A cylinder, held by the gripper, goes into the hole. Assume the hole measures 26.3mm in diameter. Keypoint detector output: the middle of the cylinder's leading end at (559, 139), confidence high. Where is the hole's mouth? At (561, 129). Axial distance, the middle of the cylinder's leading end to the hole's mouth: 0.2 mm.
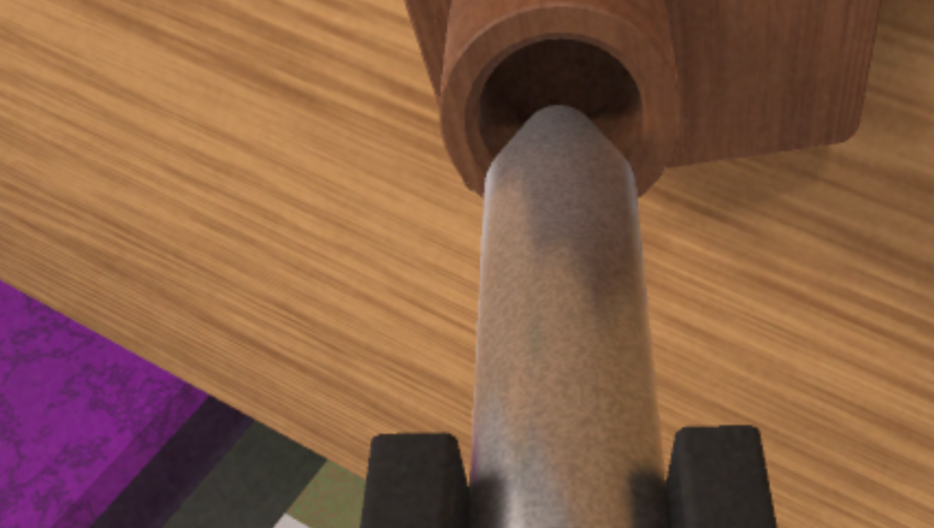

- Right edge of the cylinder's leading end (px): (595, 138)
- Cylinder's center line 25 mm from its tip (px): (561, 249)
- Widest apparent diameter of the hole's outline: 167 px
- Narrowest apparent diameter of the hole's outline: 151 px
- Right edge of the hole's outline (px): (644, 127)
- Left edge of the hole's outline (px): (477, 131)
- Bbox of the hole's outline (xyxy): [478, 46, 644, 198]
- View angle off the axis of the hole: 35°
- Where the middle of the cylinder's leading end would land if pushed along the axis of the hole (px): (559, 138)
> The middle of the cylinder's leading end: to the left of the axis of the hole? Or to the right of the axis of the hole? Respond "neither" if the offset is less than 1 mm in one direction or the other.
neither
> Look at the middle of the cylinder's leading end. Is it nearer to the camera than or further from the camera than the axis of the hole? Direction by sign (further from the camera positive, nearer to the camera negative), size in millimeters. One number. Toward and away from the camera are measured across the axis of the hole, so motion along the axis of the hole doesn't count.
1.6
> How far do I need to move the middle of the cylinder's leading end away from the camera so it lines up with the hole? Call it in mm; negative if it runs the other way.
-1.6
